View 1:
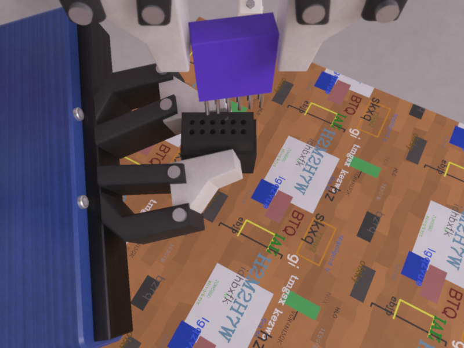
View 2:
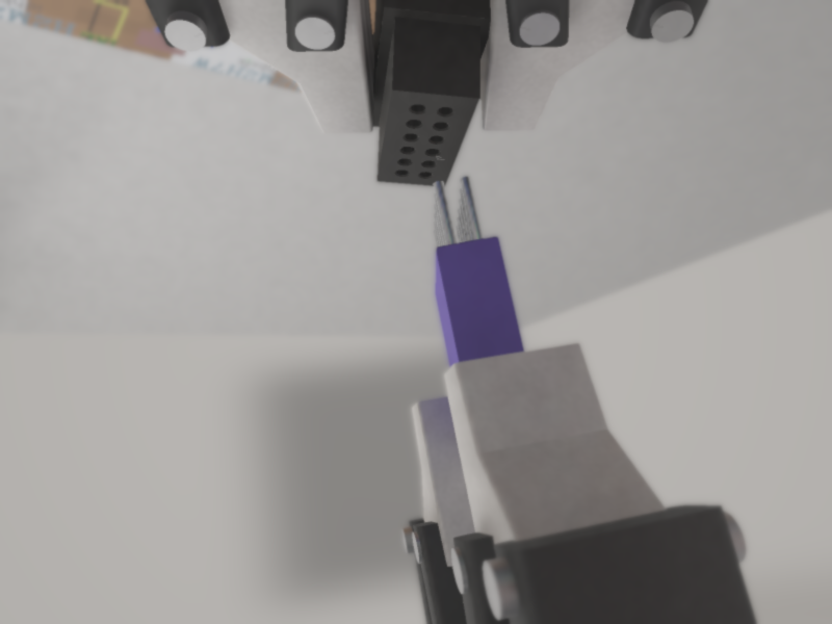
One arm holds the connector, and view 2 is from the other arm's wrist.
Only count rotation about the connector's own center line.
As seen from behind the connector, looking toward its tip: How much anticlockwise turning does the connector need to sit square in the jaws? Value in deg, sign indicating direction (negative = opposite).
-9
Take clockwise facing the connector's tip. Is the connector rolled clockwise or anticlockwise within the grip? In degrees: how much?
Clockwise, 9°
